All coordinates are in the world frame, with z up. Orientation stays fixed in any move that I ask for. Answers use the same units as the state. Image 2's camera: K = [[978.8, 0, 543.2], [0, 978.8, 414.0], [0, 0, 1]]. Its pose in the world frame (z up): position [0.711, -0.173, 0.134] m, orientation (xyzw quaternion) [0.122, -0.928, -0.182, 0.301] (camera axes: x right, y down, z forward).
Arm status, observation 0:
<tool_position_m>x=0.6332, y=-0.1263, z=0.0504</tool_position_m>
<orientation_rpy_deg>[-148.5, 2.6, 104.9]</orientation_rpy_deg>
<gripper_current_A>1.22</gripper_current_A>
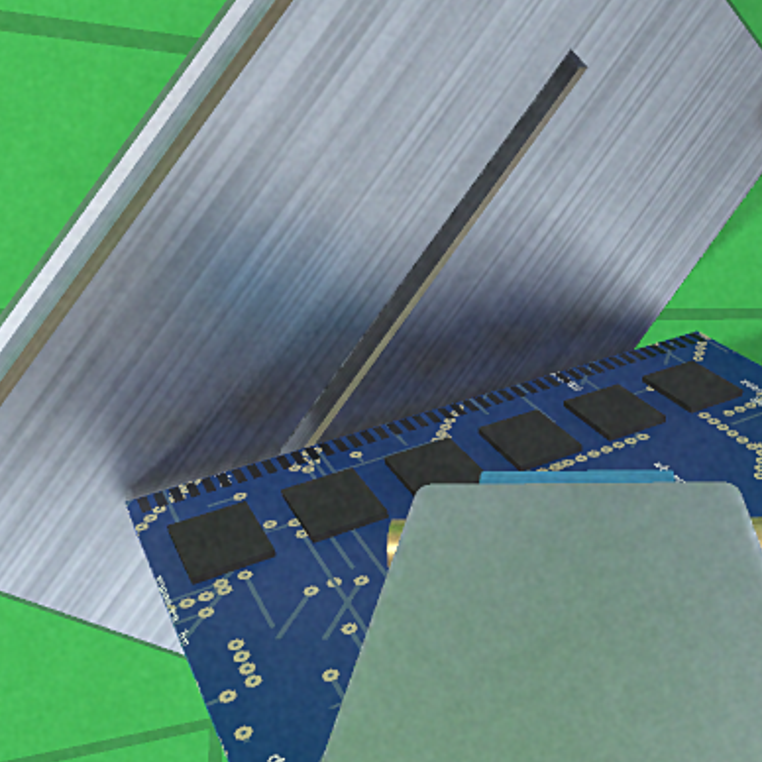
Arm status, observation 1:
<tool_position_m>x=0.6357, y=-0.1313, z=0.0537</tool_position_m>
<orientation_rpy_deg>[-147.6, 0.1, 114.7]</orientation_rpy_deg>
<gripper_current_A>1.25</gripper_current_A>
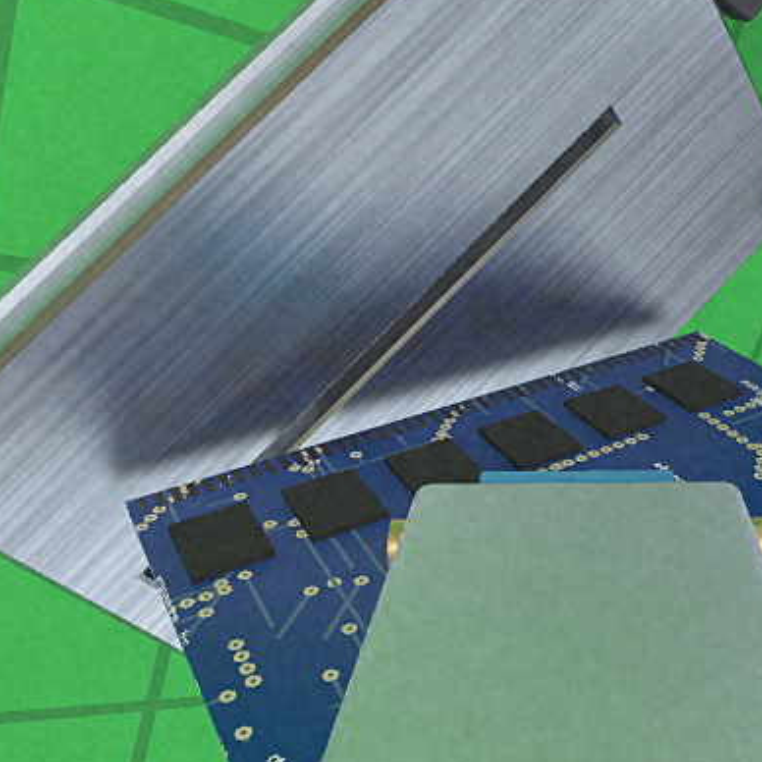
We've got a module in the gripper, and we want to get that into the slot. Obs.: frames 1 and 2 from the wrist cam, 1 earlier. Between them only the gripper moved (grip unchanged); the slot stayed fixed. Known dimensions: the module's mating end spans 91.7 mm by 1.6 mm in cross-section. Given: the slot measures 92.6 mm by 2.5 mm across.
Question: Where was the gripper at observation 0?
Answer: x=0.6332, y=-0.1263, z=0.0504
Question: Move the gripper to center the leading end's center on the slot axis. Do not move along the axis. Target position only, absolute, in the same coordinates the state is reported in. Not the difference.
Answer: x=0.6465, y=-0.1384, z=0.0537
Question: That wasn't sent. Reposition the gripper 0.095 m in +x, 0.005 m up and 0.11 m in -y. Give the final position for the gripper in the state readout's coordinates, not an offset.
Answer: x=0.7307, y=-0.2413, z=0.0587
